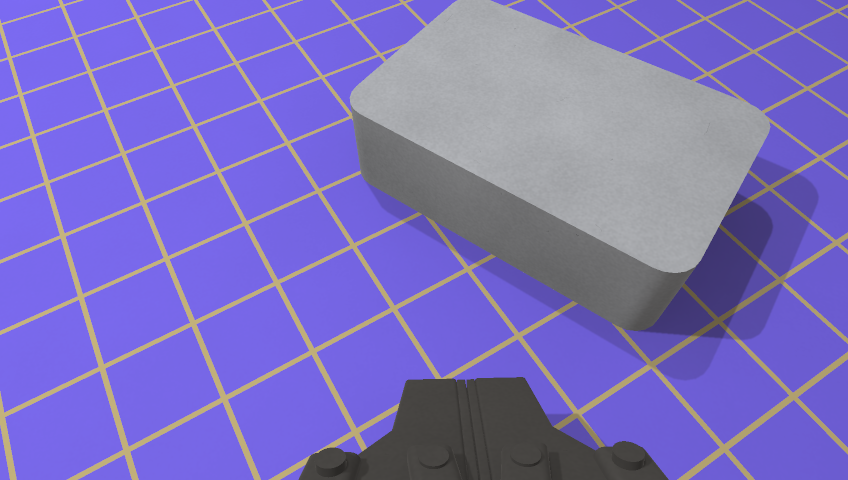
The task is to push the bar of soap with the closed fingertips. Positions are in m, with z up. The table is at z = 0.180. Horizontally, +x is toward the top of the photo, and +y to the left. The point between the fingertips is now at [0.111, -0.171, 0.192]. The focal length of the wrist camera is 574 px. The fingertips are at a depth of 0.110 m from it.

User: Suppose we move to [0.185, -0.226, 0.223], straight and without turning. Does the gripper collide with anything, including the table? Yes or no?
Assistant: Yes

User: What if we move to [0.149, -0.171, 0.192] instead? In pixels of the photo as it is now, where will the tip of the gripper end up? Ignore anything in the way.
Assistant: [458, 238]

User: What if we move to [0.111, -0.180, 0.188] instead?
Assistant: [510, 407]

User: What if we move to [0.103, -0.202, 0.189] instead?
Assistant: [630, 444]

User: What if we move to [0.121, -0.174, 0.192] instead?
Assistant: [478, 352]

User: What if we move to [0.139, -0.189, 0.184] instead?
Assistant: [535, 292]
